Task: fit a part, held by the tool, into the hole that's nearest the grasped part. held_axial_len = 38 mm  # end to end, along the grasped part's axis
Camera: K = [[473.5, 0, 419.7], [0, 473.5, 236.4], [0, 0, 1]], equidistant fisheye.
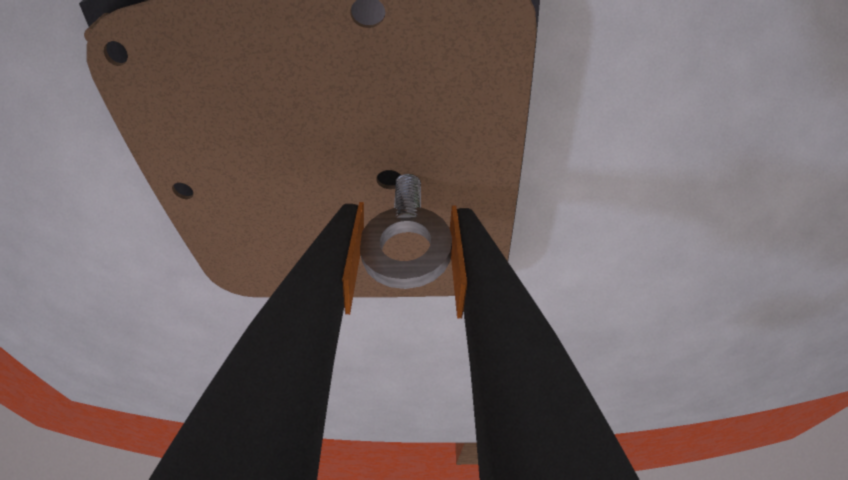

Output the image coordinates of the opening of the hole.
(389, 179)

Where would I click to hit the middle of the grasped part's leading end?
(408, 182)

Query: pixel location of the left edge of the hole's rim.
(376, 179)

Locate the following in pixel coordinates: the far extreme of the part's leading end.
(407, 191)

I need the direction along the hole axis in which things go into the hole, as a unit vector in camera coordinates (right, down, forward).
[0.01, -0.77, 0.63]

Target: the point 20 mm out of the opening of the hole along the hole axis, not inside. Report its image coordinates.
(385, 229)

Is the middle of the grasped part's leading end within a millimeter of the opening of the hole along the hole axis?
yes

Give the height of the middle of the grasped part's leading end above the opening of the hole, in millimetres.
0.1

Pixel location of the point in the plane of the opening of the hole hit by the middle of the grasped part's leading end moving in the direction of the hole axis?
(408, 182)

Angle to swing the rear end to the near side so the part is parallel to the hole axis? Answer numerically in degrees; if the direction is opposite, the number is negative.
0

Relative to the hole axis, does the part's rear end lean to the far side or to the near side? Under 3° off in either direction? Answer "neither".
neither

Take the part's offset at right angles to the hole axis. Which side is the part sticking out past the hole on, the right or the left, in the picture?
right

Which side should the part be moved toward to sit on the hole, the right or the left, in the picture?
left

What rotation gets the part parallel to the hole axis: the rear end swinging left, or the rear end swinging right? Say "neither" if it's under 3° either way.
neither

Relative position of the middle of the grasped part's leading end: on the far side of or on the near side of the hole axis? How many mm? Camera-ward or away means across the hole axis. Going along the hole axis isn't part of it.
0.5 mm to the far side
